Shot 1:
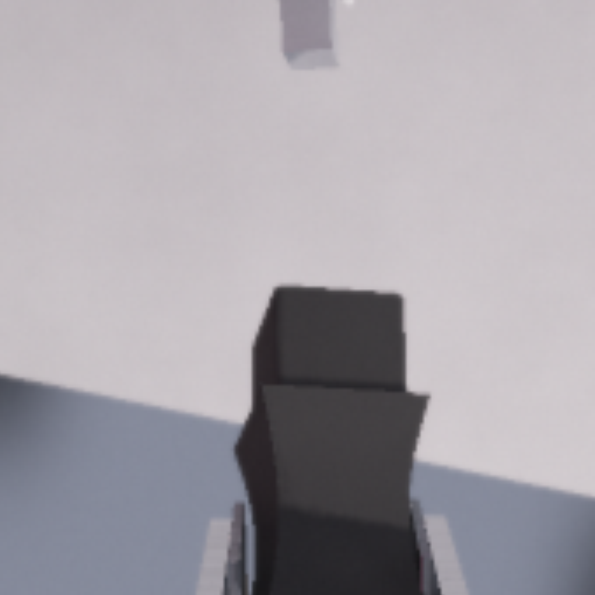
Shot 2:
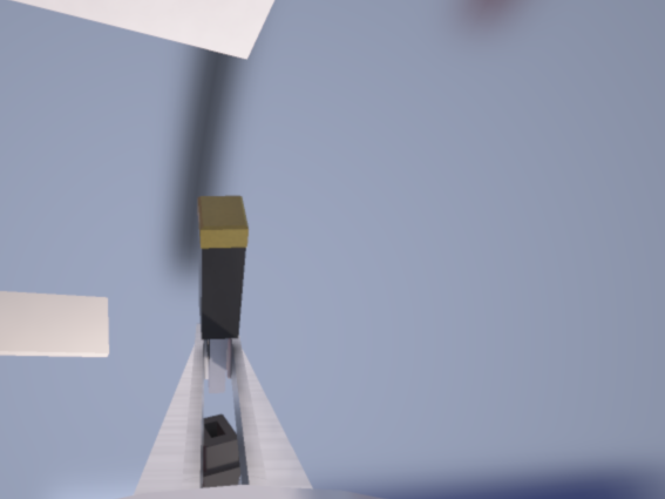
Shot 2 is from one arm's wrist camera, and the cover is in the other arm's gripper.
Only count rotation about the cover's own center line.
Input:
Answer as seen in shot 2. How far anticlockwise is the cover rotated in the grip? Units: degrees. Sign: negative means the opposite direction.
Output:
+11
